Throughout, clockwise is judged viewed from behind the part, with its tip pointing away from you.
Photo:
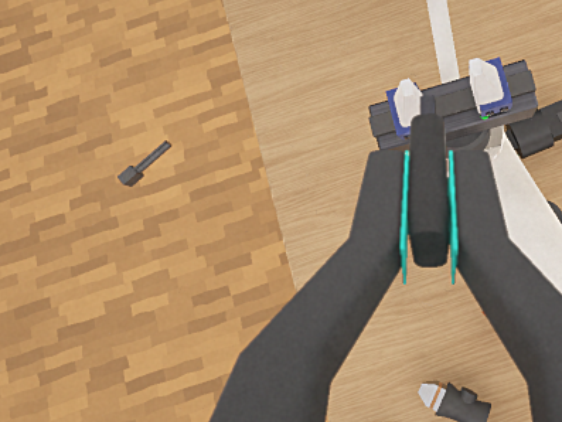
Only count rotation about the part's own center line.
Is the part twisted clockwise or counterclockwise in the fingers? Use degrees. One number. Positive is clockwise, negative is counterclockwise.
-5

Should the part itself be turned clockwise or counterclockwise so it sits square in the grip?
Clockwise
